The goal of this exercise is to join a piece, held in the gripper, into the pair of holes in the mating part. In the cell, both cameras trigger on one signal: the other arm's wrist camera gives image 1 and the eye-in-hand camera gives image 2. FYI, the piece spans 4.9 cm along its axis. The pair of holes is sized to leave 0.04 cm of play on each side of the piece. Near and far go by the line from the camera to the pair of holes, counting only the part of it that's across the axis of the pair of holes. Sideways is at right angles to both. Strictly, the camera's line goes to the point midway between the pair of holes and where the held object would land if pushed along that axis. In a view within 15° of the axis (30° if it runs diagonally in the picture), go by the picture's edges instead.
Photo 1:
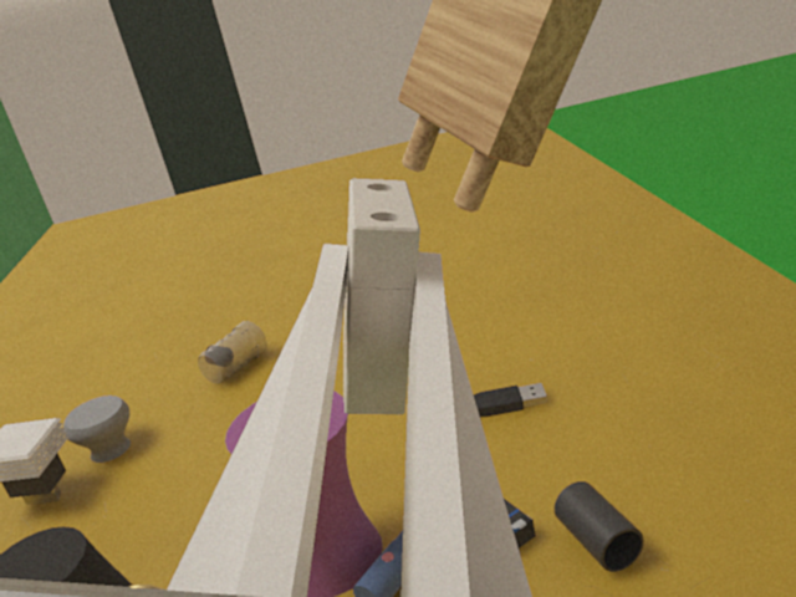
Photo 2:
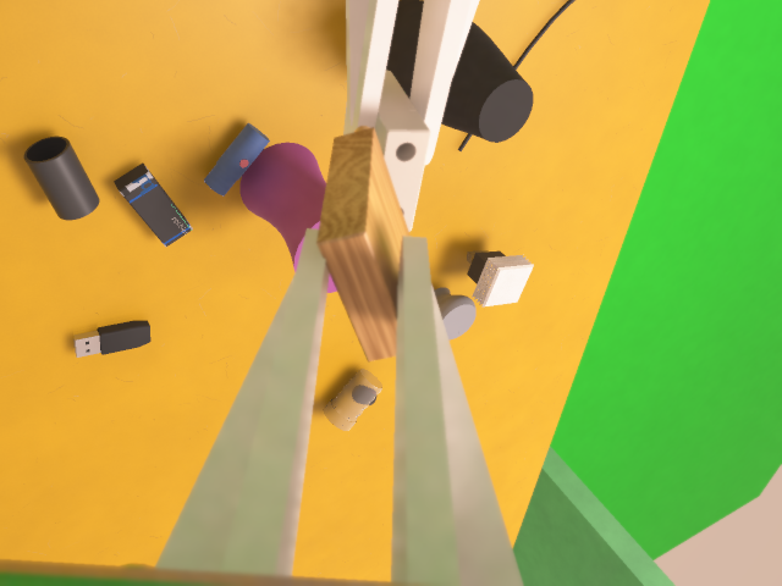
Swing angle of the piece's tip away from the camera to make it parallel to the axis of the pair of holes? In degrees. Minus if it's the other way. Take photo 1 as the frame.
3
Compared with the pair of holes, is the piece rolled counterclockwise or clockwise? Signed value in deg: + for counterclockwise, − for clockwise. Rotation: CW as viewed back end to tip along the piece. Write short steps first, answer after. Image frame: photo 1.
Across its tip, its midline runs from (427, 185) to (447, 189)
Matched to the pair of holes, that would run from (426, 183) to (448, 191)
So it's rolled about 25° counterclockwise
So: 25
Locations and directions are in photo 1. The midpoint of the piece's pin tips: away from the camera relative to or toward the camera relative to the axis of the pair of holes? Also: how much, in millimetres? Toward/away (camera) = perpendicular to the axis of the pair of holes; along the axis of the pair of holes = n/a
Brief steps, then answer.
Photo 1: tip at (437, 187), pair of holes at (382, 201)
Photo 2: tip at (375, 167), pair of holes at (400, 184)
Let g be the gap along the axis, d the offset away from photo 1's camera, and s the offset to the right in photo 1
s ≈ 9.3 mm
In photo 1 it looks 2.8 mm out along the axis: 0.96 g + 0.29 d - 0.01 s = 2.8
In photo 2 it looks -3.0 mm across the axis (right is positive): -0.64 d - 0.77 s = -3.0
Solving: g = 5.0 mm, d = -6.5 mm
So: Toward, 6.5 mm
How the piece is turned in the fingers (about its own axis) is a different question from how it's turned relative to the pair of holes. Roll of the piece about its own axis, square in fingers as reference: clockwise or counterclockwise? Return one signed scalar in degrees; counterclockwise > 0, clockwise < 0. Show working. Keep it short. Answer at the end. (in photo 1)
Across its tip, its midline runs from (427, 185) to (447, 189)
Square in the fingers, that would run from (426, 183) to (448, 191)
So it's rolled about 21° counterclockwise
So: 21
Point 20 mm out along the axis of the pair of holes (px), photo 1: (389, 85)
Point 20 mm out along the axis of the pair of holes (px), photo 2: (424, 230)
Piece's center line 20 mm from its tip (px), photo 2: (372, 214)
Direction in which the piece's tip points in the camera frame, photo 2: [0.02, -0.62, 0.78]
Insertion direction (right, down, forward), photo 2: [-0.26, -0.62, 0.74]
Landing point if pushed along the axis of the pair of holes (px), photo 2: (370, 156)
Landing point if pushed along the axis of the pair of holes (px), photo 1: (434, 216)
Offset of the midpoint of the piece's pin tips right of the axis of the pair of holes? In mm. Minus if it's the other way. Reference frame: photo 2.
-3.2
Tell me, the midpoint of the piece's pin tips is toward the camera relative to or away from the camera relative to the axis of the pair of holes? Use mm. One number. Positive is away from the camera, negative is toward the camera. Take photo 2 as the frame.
-10.9
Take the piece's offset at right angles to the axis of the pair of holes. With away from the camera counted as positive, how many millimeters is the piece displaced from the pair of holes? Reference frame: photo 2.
-10.9 mm
